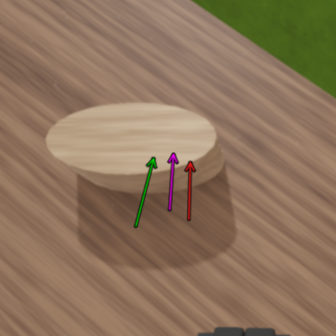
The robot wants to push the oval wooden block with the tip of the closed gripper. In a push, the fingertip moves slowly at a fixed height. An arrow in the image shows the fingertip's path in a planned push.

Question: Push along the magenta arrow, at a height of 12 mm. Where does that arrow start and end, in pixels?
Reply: From (169, 209) to (173, 154)

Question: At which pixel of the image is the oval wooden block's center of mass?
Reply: (141, 150)

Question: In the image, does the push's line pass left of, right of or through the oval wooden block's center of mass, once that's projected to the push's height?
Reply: Right of it

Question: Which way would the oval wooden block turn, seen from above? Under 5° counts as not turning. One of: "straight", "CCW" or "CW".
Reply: CCW
